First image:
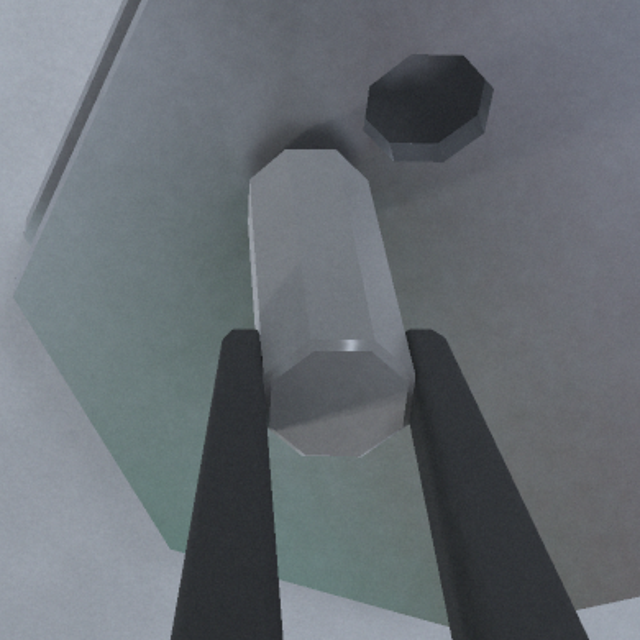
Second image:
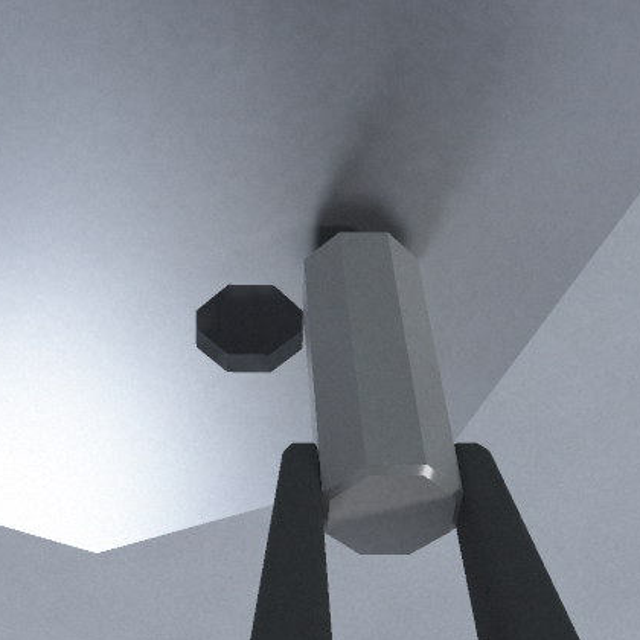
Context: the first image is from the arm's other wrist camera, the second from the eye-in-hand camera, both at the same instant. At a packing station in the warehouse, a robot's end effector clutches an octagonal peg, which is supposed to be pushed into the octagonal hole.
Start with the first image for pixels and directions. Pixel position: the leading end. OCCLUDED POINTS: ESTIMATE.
x=306, y=198
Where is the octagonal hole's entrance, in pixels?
x=427, y=110
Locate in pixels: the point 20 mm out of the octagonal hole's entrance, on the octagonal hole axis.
x=471, y=253
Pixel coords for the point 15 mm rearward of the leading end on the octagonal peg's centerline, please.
x=321, y=293
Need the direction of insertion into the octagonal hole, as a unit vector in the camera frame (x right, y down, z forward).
[0.00, -0.63, 0.77]
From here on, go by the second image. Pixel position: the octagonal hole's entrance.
x=249, y=330
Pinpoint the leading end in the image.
x=358, y=274
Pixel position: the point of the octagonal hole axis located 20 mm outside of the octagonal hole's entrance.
x=250, y=469
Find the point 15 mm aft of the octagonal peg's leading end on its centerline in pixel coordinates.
x=373, y=388
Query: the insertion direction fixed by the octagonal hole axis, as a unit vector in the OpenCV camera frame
[0.00, -0.64, 0.77]
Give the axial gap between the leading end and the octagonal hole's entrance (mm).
2.0
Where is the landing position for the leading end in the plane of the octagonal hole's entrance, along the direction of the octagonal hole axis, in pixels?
x=356, y=262
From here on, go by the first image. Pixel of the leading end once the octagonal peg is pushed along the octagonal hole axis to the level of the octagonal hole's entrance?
x=305, y=185
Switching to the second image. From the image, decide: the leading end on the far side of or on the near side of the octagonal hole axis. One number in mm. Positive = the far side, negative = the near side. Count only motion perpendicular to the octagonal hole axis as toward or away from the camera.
-6.9
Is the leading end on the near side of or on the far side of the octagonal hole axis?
near side
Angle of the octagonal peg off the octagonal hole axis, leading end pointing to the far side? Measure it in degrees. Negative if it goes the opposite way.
-6
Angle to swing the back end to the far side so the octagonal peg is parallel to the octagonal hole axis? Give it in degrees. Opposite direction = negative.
-6
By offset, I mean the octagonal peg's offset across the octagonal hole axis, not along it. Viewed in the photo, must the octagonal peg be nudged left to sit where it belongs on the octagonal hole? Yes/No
Yes
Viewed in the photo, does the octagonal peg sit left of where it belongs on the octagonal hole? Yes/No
No
